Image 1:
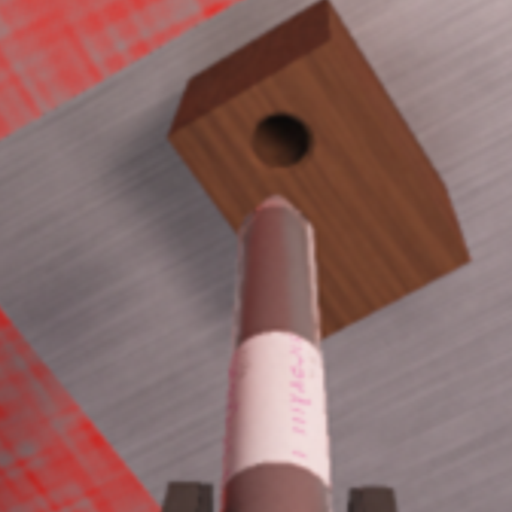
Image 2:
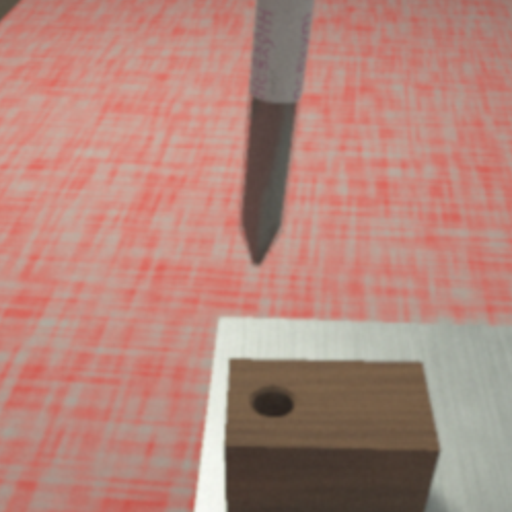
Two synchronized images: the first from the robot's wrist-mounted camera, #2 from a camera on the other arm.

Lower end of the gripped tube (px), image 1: (275, 202)
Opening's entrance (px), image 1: (280, 143)
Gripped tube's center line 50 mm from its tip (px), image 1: (275, 369)
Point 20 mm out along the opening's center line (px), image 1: (278, 175)
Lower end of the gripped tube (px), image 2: (256, 264)
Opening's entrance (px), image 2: (273, 401)
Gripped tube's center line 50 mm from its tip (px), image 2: (275, 92)
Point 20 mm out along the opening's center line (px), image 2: (275, 355)
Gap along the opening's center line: 50.7 mm
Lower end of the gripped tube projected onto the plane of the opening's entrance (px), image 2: (254, 393)
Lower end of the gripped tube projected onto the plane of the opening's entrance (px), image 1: (281, 114)

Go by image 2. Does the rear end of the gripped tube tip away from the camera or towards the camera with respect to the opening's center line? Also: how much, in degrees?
Towards, 1 degree

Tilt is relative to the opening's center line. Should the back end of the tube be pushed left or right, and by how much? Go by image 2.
Left, 5°

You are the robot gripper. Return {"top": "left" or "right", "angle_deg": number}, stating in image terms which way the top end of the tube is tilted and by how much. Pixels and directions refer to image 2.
{"top": "right", "angle_deg": 5}

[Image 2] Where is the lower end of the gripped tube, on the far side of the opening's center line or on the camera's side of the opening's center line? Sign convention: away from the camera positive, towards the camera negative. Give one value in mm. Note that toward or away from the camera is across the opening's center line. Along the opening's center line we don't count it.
+4.7

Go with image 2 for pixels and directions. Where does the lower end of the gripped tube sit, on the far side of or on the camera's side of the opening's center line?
Far side
